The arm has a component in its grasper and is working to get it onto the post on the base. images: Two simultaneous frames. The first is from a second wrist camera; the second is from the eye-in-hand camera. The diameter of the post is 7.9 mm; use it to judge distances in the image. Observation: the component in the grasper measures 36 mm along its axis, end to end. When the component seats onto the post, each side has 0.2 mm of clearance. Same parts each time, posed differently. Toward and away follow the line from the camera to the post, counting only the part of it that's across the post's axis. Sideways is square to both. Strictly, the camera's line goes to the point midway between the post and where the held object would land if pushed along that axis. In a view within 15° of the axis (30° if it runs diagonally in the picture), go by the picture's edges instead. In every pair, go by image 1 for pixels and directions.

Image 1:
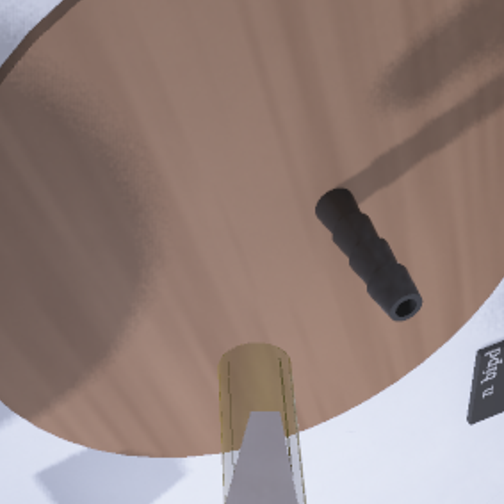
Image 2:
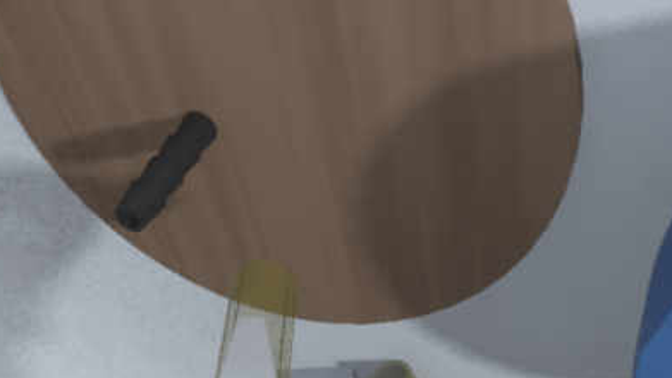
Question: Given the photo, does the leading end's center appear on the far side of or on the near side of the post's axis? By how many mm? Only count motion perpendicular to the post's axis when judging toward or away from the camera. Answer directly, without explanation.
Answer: 12.1 mm to the near side
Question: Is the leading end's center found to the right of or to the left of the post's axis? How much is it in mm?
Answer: 25.5 mm left
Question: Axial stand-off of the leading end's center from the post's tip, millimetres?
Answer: 3.3 mm

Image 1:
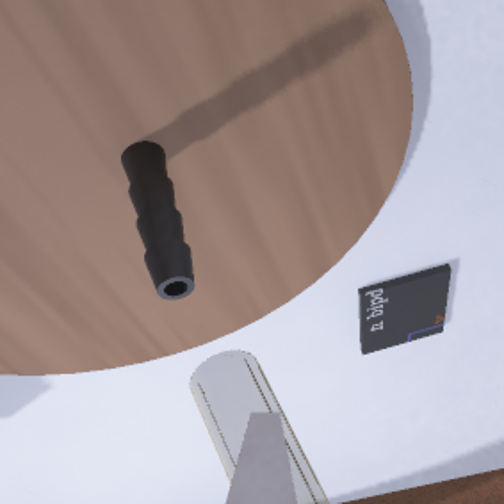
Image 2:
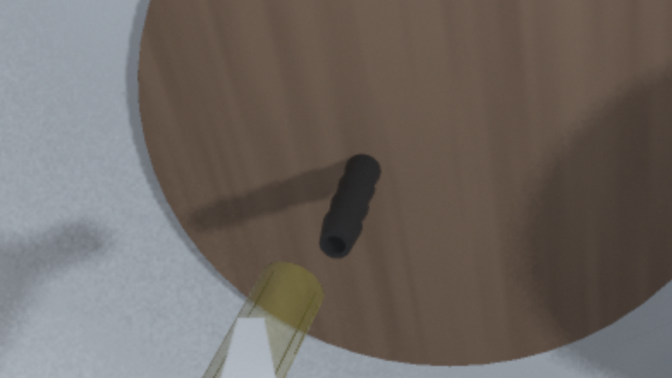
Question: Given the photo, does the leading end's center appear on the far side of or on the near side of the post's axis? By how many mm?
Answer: 2.2 mm to the far side
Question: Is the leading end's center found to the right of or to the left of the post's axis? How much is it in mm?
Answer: 3.9 mm right
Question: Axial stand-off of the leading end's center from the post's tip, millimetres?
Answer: 16.3 mm

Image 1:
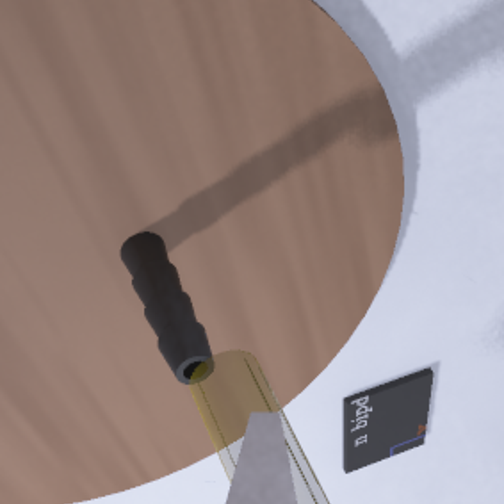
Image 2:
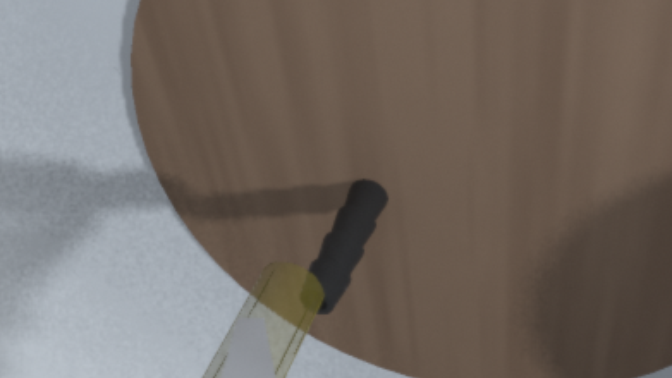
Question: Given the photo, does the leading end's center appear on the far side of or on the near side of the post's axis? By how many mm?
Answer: 3.7 mm to the far side
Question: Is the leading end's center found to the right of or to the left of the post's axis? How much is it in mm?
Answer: 3.6 mm right
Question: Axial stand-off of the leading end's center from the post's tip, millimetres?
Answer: 0.1 mm
